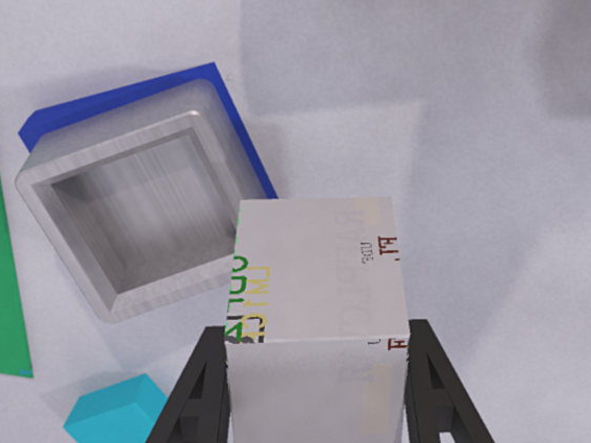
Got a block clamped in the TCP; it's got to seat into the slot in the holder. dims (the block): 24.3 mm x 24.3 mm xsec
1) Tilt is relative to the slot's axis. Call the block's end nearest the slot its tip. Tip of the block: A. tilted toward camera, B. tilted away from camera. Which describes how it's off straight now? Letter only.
A
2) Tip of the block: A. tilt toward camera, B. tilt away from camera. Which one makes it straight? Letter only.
B
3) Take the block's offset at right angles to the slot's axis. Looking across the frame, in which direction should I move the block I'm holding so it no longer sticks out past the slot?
To the left.
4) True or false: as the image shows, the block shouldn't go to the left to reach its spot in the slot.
False
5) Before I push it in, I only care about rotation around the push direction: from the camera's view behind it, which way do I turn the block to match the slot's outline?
Counterclockwise
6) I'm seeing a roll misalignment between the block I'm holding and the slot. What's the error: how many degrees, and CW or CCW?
20° CW
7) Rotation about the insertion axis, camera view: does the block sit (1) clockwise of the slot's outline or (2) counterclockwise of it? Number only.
1
